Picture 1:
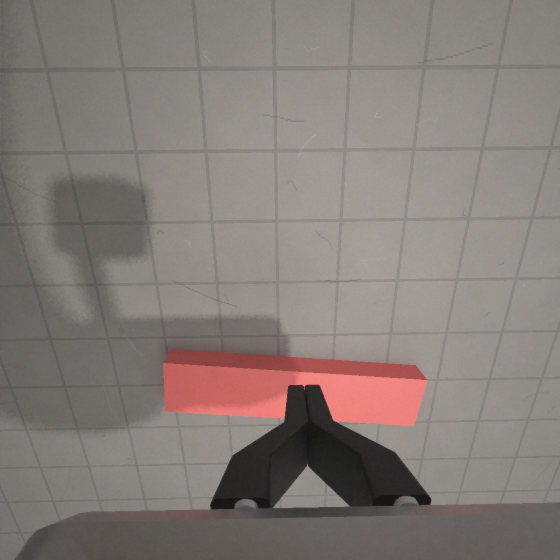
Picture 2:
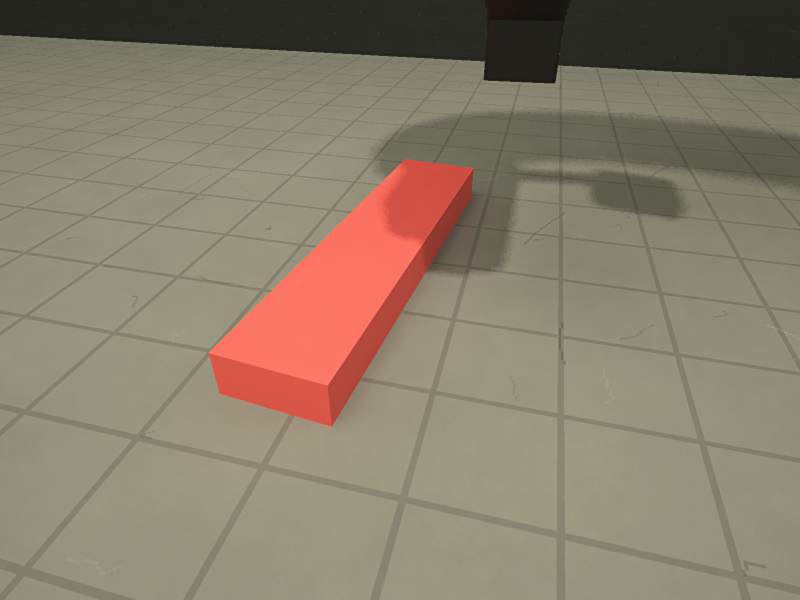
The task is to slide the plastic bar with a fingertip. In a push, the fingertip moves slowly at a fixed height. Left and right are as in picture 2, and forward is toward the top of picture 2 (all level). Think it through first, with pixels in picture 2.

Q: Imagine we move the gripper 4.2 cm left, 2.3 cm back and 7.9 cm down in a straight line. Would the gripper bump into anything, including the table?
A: Path of the gripper's tip: (520, 77) to (386, 322)
Height above the table: 7.7 cm to -0.2 cm
After 7.1 cm, a finger hits the plastic bar at (382, 270).
Answer: Yes
